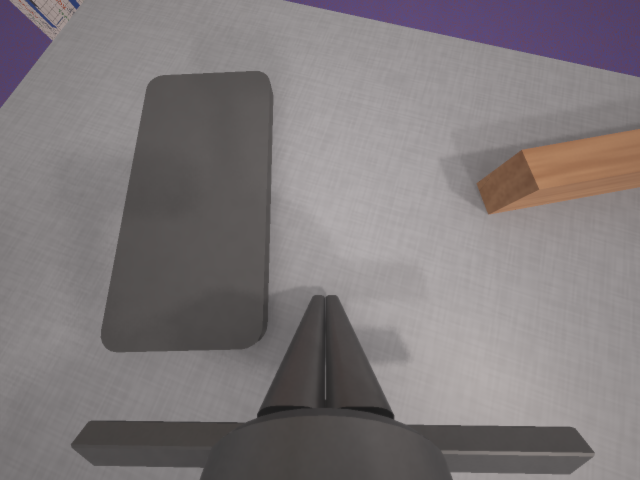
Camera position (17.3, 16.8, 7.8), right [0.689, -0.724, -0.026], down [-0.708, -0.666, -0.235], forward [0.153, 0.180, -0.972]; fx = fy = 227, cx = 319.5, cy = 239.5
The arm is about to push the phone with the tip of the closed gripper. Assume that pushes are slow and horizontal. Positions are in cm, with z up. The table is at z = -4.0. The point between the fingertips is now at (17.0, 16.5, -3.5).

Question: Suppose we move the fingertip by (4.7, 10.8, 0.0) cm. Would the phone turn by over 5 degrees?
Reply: Yes

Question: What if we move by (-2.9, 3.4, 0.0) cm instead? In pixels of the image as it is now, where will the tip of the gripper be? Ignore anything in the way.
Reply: (233, 300)
